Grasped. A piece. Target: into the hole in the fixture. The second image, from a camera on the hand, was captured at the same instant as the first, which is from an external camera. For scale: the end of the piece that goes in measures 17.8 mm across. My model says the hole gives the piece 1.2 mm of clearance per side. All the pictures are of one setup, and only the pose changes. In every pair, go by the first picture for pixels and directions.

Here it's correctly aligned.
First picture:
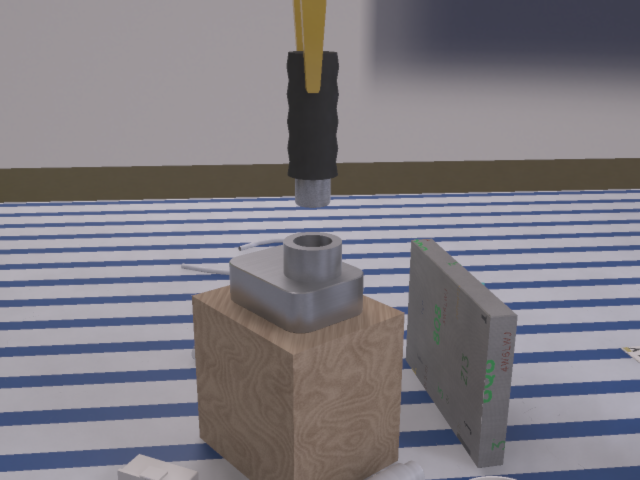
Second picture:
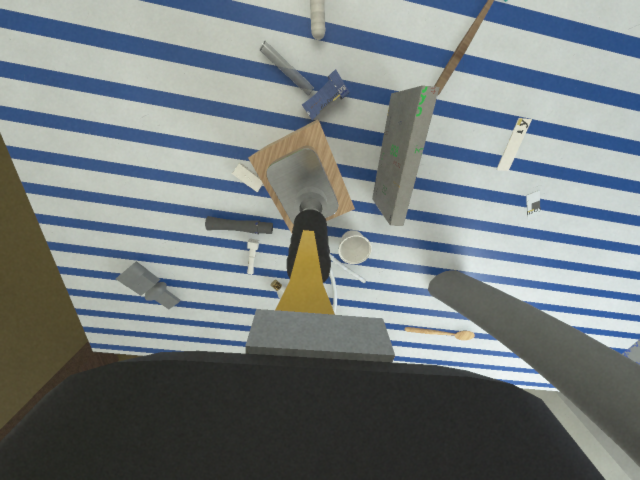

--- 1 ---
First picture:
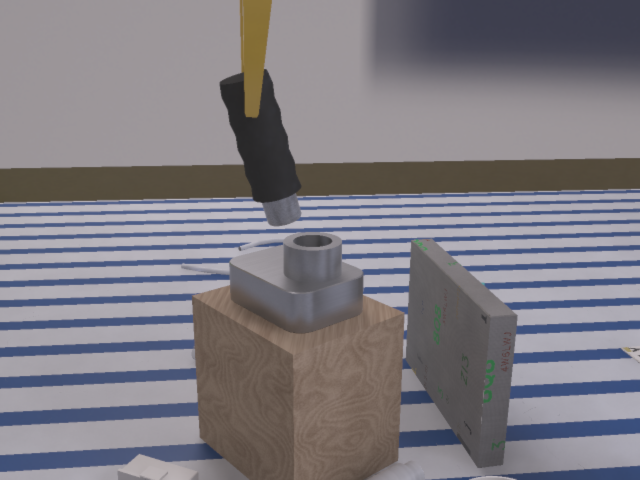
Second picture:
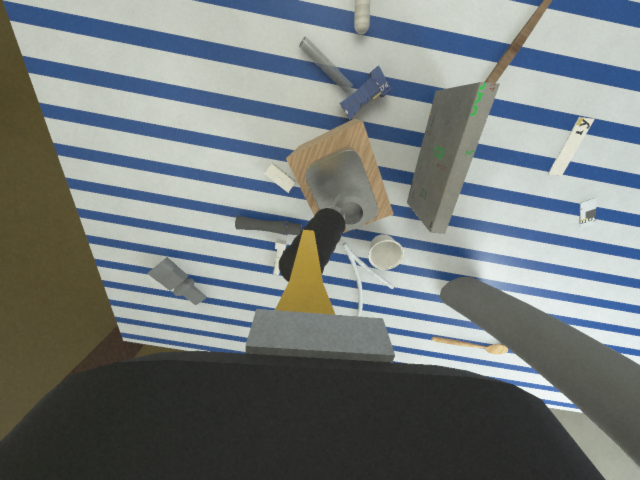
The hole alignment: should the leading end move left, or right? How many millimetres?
right, 14.1 mm
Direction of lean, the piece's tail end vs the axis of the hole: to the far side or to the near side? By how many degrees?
near side, 5°
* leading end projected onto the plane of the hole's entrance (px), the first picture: [285, 241]
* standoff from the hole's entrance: 12.0 mm

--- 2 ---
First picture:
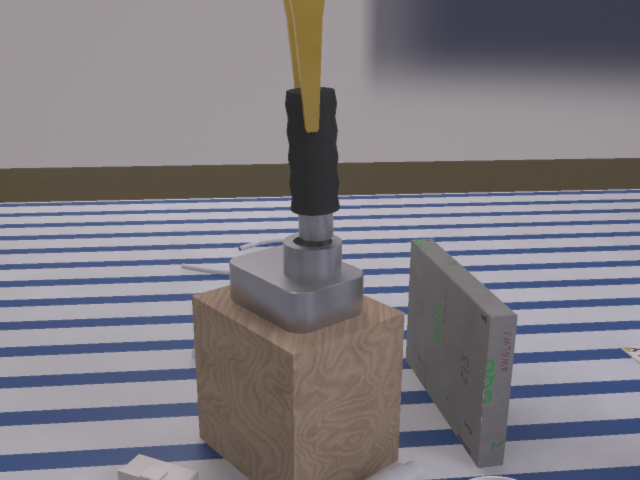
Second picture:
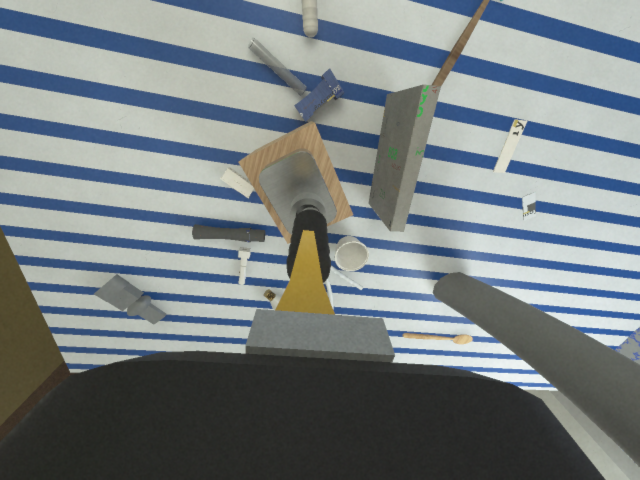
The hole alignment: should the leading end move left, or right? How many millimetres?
left, 1.9 mm
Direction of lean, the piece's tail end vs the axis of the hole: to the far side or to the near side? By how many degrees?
near side, 1°
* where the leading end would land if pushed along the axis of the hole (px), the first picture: [316, 240]
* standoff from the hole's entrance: 2.5 mm

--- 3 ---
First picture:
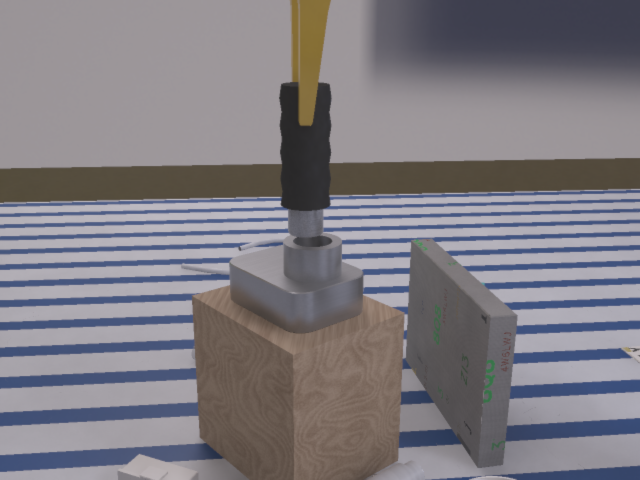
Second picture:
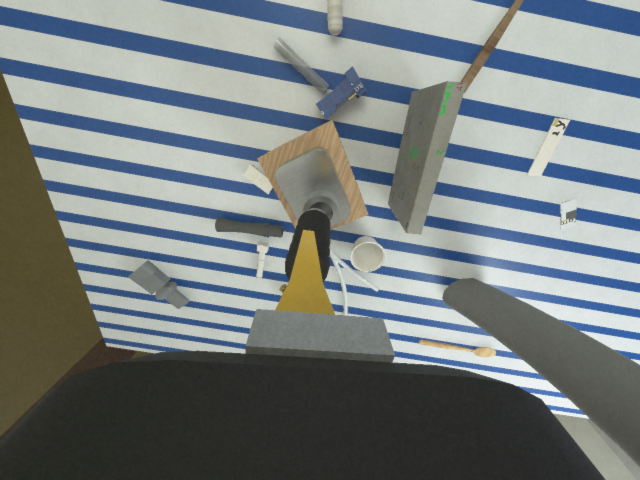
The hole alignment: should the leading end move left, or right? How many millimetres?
right, 3.5 mm
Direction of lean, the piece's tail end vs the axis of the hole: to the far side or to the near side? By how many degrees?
0°
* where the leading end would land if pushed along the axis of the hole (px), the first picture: [305, 242]
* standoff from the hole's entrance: 5.4 mm
